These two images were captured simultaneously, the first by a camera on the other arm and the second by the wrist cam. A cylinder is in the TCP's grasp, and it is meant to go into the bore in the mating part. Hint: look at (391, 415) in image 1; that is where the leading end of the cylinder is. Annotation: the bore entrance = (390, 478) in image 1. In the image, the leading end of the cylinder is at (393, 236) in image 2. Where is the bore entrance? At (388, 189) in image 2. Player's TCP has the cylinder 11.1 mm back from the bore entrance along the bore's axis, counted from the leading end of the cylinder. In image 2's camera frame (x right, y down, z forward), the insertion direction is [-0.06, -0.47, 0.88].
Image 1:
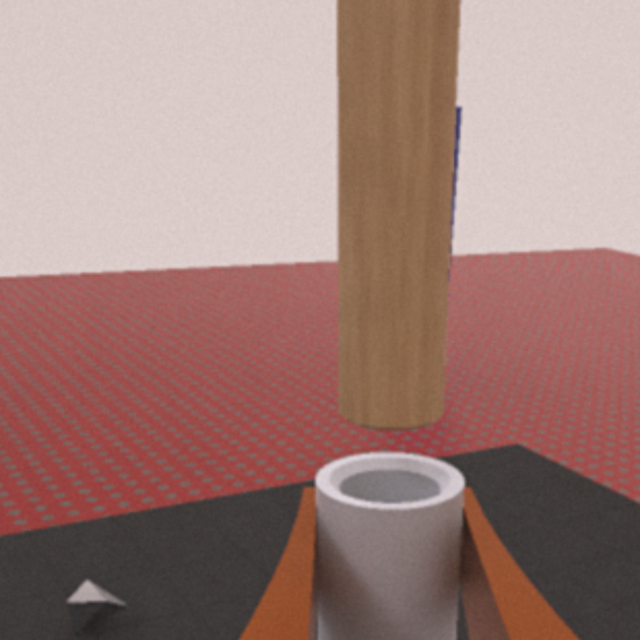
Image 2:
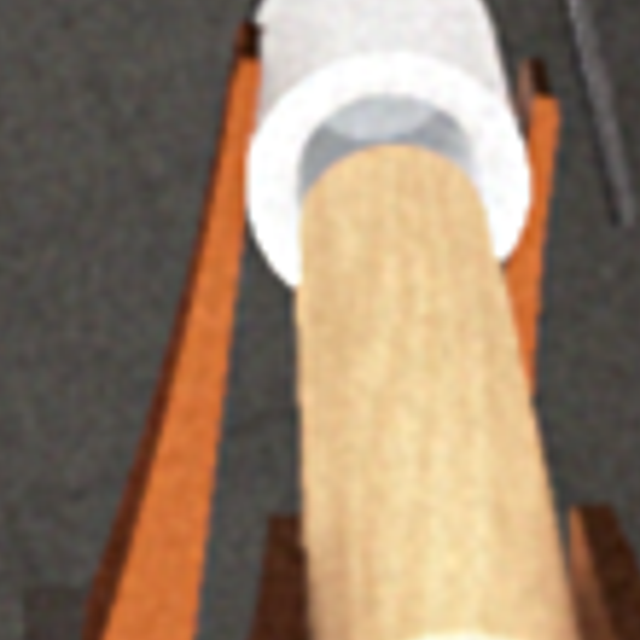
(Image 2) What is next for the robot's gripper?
It's lined up and straight, so push it straight in.

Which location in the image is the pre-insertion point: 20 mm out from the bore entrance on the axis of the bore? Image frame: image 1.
(392, 361)

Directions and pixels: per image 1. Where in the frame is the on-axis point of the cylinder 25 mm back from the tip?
(394, 256)

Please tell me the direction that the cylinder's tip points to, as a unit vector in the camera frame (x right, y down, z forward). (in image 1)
[-0.02, 0.90, 0.43]

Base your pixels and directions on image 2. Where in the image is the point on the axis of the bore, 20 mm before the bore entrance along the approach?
(399, 274)

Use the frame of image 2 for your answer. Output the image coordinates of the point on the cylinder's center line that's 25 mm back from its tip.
(408, 353)

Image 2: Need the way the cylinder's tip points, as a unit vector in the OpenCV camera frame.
[-0.06, -0.47, 0.88]

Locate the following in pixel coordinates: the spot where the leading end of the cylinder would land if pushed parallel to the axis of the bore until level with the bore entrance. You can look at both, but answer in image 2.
(388, 190)

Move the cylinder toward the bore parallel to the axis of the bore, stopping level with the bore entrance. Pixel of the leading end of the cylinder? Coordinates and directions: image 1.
(389, 479)
